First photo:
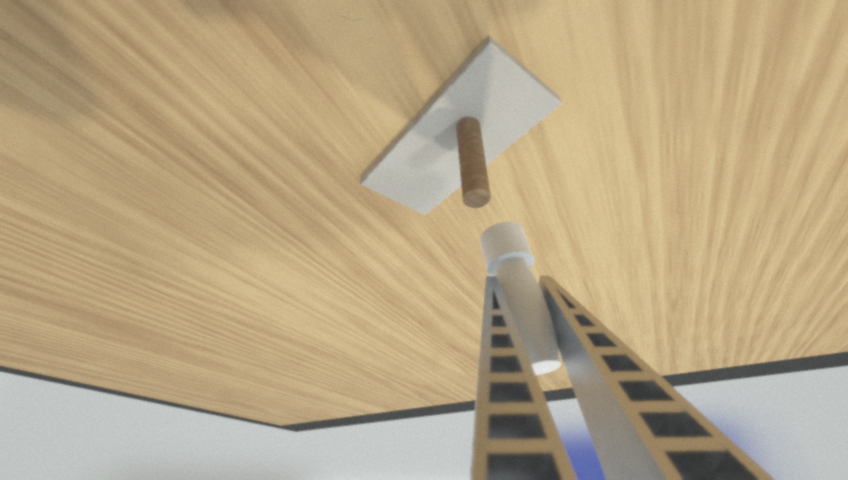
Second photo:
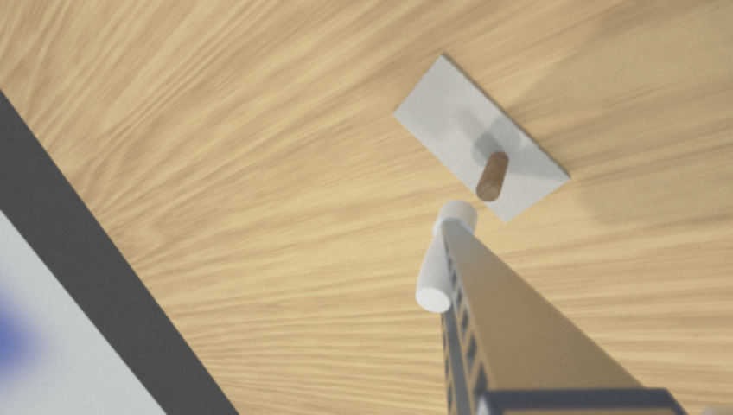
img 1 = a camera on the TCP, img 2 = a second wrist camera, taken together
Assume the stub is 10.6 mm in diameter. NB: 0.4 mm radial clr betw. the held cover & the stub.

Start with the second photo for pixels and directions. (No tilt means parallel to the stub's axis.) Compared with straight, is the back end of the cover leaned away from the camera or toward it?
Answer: Away from the camera
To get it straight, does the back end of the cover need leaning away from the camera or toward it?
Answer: Toward the camera
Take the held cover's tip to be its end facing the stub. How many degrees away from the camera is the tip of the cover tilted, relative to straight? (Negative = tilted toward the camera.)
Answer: -5°
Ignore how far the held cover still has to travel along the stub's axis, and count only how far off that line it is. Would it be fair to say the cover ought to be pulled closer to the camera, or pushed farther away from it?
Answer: pulled
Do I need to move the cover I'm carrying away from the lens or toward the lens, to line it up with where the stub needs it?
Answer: I need to move it toward the lens.
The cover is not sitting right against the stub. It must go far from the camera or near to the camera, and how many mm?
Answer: Near to the camera, by 11.1 mm.
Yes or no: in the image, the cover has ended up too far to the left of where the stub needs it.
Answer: Yes
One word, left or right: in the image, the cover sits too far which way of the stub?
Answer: left
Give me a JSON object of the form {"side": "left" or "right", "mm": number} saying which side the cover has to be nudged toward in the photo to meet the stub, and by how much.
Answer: {"side": "right", "mm": 7.7}
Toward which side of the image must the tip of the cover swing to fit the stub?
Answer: Right
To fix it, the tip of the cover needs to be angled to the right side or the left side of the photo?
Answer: It needs to be angled to the right side.
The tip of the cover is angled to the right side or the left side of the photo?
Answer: It is angled to the left side.
